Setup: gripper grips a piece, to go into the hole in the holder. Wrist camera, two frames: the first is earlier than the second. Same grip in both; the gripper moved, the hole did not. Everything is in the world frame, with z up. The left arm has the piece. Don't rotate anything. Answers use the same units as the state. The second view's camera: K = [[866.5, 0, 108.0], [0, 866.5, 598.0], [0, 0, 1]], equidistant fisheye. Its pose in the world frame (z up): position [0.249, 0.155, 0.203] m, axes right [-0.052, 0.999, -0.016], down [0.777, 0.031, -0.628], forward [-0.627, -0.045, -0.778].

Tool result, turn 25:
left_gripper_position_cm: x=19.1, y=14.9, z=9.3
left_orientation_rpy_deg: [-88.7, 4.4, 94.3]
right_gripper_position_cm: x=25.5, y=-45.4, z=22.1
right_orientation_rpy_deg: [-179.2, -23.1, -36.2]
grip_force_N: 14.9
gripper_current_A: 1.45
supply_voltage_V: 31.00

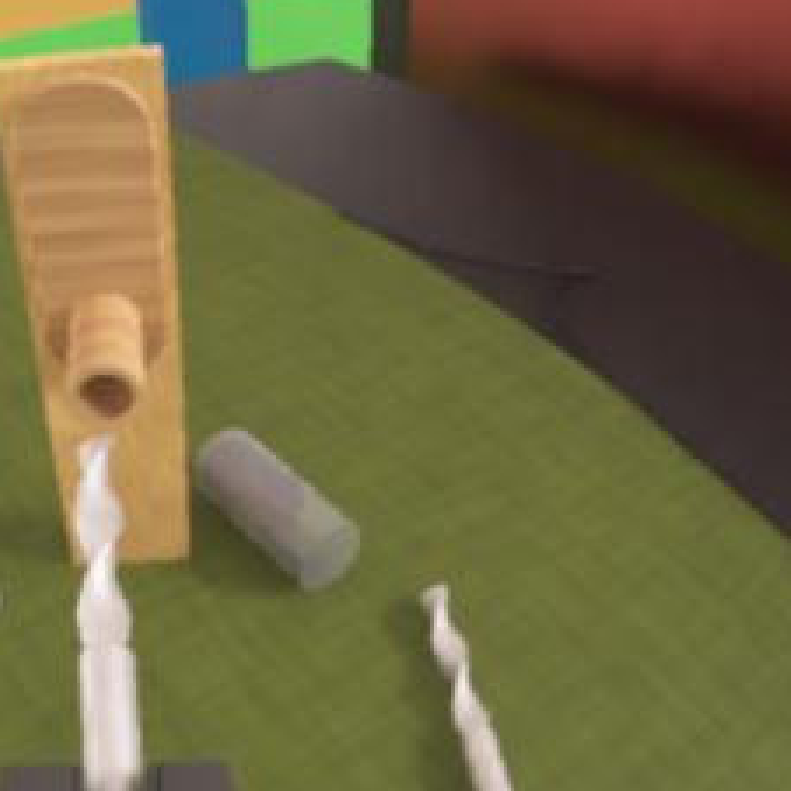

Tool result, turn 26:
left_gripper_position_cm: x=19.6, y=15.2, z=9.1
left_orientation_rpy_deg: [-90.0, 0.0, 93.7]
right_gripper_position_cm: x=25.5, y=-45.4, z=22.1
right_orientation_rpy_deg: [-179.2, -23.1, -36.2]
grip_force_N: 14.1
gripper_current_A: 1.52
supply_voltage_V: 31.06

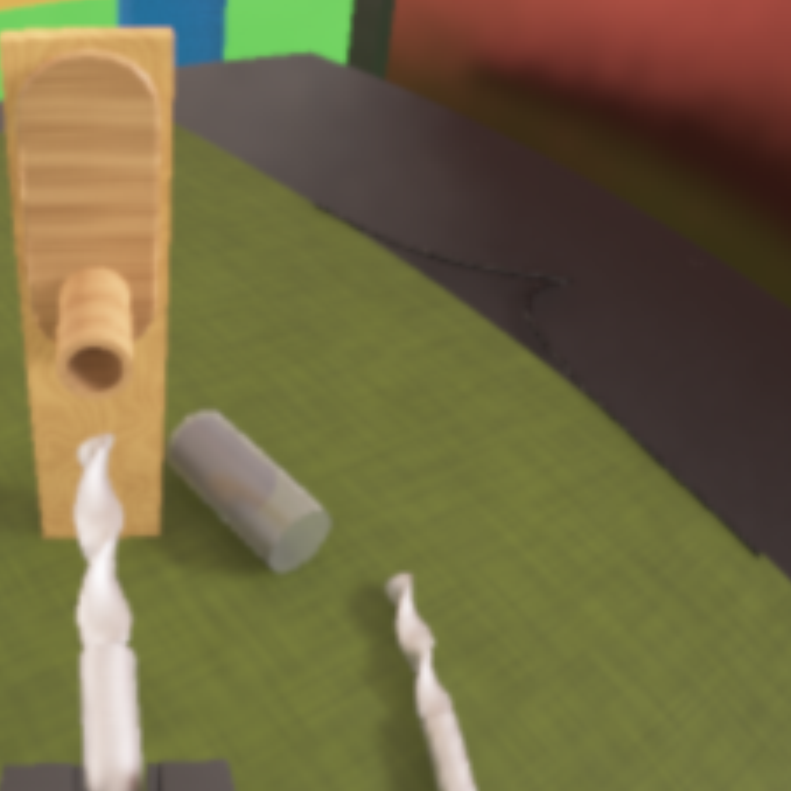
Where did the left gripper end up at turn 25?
x=19.1, y=14.9, z=9.3

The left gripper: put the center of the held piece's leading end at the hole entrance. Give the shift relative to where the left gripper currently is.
x=-1.2, y=-0.1, z=0.8
